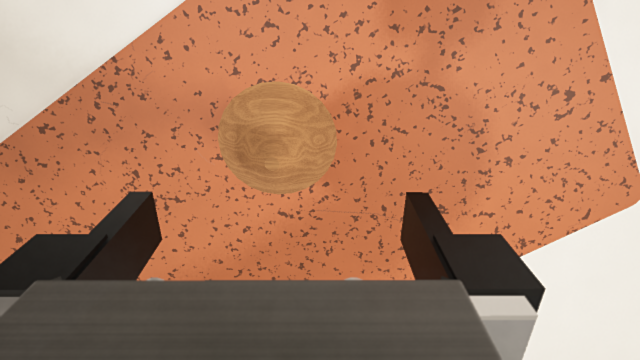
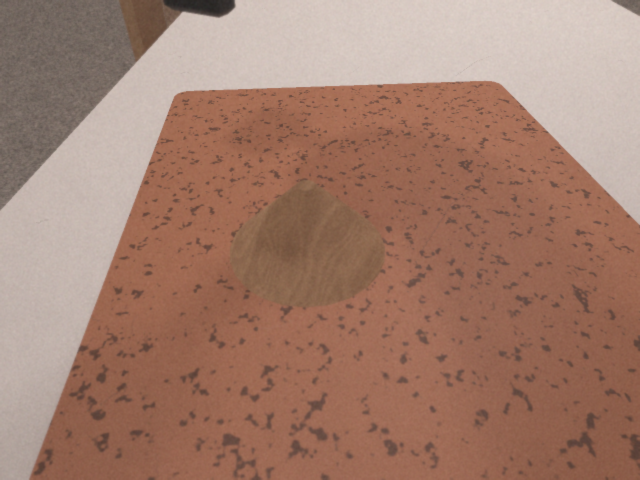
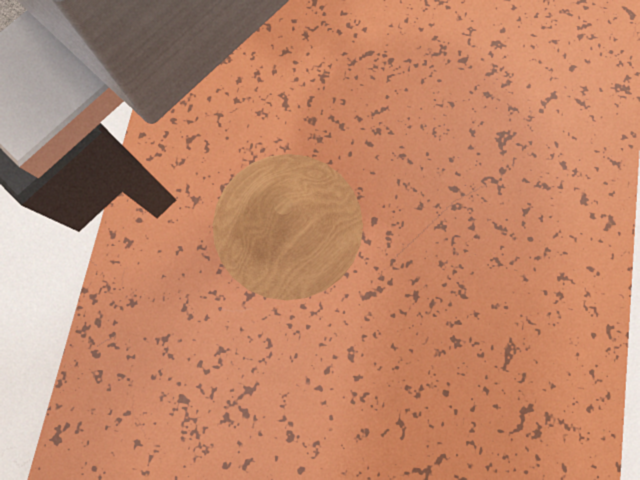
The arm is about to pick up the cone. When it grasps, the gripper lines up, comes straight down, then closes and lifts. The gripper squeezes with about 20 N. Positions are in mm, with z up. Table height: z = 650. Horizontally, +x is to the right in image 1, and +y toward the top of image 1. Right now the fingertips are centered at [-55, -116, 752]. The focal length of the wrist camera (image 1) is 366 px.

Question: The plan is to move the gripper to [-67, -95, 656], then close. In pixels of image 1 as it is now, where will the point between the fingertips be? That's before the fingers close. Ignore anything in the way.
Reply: [271, 86]

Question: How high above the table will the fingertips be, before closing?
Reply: 6 mm

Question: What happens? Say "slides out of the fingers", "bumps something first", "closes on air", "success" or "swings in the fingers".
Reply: slides out of the fingers

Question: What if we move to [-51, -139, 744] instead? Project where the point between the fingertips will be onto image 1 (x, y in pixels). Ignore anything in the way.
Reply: [297, 255]

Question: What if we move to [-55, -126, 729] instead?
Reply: [287, 206]

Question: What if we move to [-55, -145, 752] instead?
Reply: [285, 285]

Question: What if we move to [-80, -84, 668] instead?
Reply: [239, 67]

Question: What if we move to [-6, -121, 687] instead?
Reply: [393, 152]

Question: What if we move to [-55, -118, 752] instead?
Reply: [281, 218]
